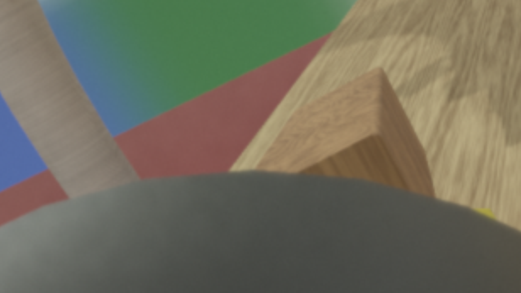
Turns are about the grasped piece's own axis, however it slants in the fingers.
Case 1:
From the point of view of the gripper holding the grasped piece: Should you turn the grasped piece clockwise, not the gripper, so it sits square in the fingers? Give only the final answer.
yes

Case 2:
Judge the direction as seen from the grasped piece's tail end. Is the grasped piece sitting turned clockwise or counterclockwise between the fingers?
counterclockwise

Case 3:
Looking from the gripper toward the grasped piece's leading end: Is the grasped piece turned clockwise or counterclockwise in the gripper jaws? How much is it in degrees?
27° counterclockwise

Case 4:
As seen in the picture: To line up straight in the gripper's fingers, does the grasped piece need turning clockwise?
yes
